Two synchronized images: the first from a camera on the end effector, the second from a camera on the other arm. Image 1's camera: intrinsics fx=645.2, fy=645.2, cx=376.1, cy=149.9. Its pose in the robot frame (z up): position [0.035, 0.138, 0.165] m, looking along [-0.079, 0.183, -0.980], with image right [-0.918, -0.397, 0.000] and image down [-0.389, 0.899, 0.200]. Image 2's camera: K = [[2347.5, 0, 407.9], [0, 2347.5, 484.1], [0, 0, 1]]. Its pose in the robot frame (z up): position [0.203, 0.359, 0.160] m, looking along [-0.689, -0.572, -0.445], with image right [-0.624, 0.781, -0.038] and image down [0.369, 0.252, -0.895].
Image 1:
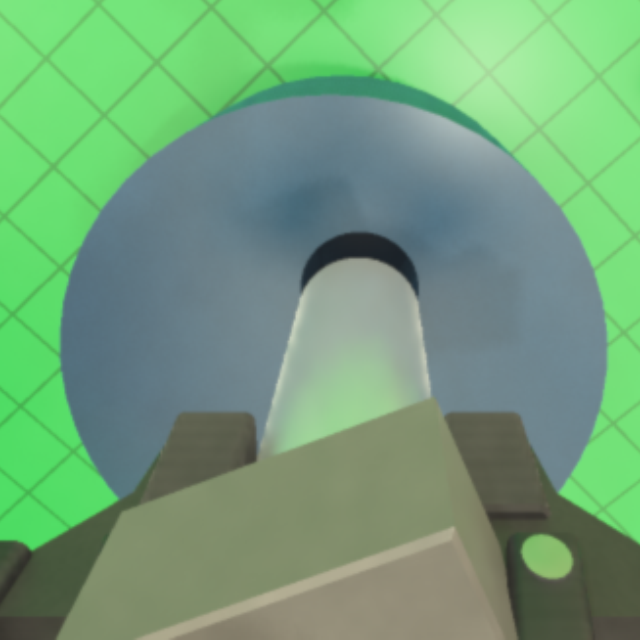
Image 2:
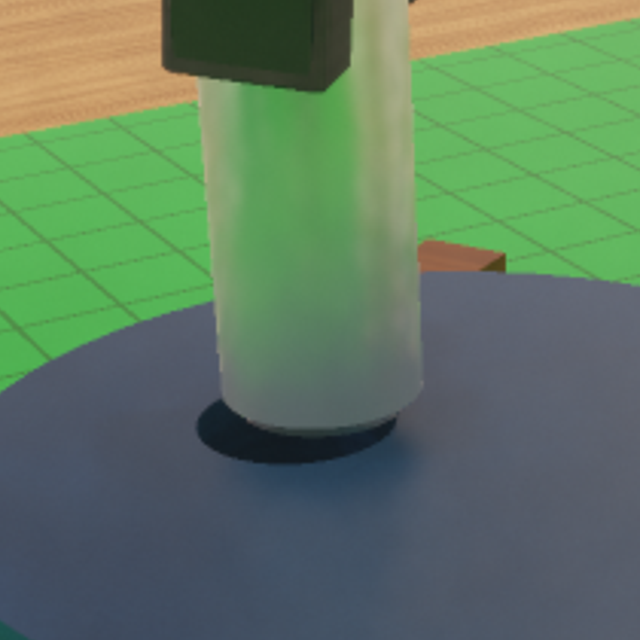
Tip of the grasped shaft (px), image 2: [323, 400]
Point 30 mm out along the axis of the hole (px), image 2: [280, 178]
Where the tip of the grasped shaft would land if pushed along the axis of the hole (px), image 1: [359, 304]
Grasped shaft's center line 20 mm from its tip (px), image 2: [313, 240]
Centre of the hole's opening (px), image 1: [359, 288]
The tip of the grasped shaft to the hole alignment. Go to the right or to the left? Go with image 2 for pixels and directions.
Left
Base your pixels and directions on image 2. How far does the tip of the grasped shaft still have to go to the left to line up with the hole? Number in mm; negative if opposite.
3.3
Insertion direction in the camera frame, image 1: [0.00, -0.20, 0.98]
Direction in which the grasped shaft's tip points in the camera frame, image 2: [0.04, 0.89, 0.44]
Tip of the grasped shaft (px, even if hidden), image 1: [358, 310]
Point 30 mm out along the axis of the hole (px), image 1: [354, 367]
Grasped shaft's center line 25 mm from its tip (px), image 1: [354, 380]
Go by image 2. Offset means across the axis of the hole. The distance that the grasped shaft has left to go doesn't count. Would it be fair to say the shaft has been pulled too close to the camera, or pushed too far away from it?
pulled
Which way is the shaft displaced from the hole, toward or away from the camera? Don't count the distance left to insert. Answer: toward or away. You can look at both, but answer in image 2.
toward
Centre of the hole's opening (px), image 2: [296, 420]
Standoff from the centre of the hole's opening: 2.9 mm
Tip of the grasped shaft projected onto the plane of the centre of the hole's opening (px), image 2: [324, 423]
